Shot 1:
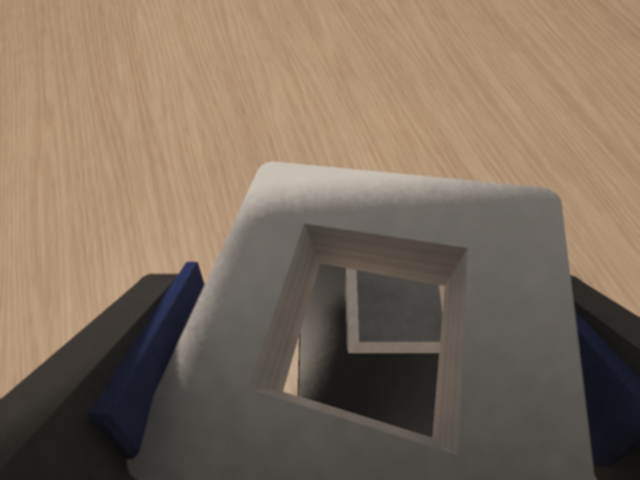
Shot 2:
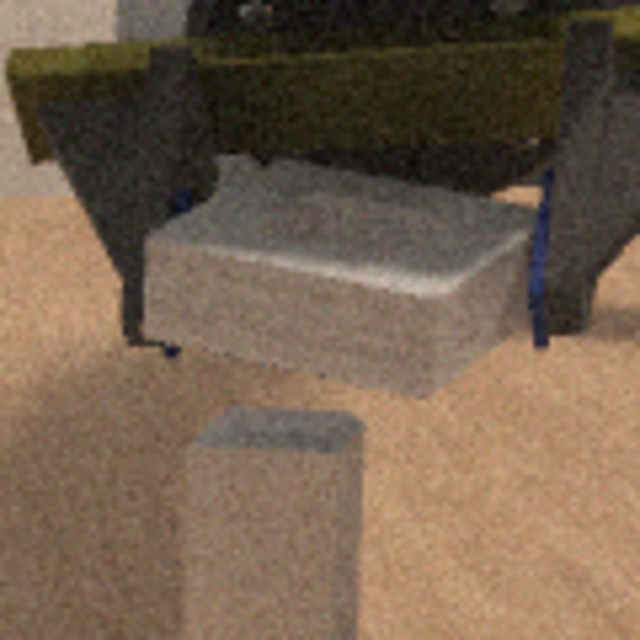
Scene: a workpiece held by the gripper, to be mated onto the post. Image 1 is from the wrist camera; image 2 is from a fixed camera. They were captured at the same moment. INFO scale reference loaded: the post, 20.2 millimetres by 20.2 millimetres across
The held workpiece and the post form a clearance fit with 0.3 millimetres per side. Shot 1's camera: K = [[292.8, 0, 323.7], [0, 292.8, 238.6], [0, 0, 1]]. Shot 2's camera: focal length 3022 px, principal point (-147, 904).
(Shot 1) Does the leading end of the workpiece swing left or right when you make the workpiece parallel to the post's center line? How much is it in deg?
5 degrees left
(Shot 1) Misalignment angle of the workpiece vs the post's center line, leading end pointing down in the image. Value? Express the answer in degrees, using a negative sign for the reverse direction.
10
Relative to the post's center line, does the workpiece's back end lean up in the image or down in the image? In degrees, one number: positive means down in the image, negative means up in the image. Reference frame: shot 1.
-10
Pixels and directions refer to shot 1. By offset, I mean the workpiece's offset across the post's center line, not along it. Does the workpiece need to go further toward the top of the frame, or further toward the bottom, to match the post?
Further toward the top
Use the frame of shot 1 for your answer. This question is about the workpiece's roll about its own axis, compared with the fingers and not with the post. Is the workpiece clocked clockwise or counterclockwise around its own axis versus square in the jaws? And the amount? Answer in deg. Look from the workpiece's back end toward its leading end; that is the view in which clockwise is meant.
15 degrees clockwise
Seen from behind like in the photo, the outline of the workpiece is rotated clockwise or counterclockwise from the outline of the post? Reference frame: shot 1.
clockwise
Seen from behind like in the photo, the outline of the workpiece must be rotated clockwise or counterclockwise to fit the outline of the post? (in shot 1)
counterclockwise
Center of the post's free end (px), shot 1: (398, 298)
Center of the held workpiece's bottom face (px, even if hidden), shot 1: (367, 336)
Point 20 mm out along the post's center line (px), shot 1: (424, 278)
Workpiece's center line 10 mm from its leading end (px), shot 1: (365, 321)
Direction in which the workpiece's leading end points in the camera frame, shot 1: [0.15, 0.48, 0.87]
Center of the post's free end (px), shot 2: (277, 419)
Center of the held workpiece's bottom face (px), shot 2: (345, 322)
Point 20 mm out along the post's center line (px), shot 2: (282, 269)
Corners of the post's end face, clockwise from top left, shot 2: (204, 428), (231, 406), (349, 411), (326, 434)
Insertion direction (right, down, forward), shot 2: [0.02, 0.94, 0.34]
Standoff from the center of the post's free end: 12.1 mm
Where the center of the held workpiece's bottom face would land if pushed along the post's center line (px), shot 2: (342, 412)
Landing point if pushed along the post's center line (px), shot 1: (362, 337)
